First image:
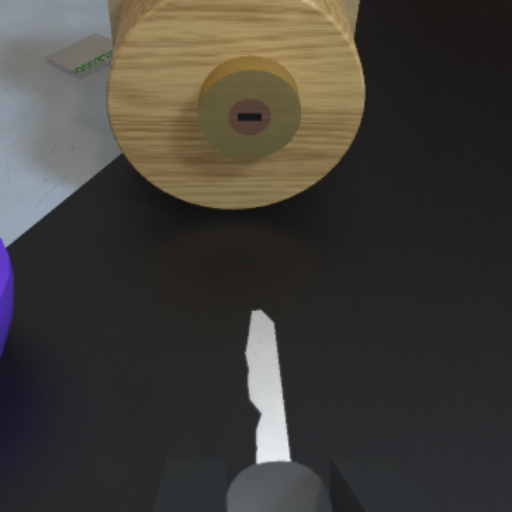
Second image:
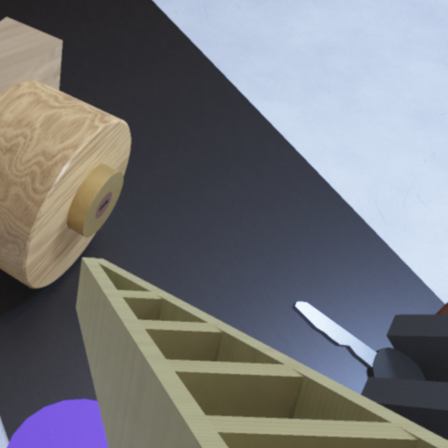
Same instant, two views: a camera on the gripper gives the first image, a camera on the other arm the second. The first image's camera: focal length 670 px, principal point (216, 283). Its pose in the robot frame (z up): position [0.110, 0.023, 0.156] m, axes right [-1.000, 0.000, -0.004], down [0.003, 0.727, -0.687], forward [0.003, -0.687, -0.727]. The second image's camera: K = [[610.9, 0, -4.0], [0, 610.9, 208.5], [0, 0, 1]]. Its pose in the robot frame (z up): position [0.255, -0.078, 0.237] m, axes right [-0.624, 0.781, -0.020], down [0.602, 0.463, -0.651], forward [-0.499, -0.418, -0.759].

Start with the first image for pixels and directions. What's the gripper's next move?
Swing the grasped key's tail end 3° to the left and 18° toward the viewer, pivoting on its tip. Move the grasped key 1.2 mm to the right and 3.4 mm away from the viewer. Then slide it straight in.
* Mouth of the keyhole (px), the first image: (249, 117)
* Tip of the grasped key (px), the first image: (256, 312)
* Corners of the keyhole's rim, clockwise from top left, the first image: (237, 113), (261, 113), (261, 120), (237, 120)
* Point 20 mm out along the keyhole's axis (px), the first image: (252, 157)
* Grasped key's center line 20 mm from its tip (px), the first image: (266, 405)
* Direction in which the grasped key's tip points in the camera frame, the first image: [-0.07, -0.90, 0.43]
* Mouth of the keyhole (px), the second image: (103, 205)
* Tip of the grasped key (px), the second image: (294, 305)
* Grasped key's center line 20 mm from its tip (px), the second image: (343, 340)
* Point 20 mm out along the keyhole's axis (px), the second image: (146, 228)
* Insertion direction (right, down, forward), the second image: [-0.78, -0.46, 0.42]
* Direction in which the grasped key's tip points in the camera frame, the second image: [-0.79, -0.60, 0.13]
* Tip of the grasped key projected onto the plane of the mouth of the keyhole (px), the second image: (102, 202)
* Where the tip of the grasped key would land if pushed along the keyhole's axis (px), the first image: (245, 107)
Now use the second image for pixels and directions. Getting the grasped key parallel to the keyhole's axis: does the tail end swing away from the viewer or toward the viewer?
Toward
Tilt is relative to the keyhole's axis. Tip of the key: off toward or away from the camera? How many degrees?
Toward, 17°
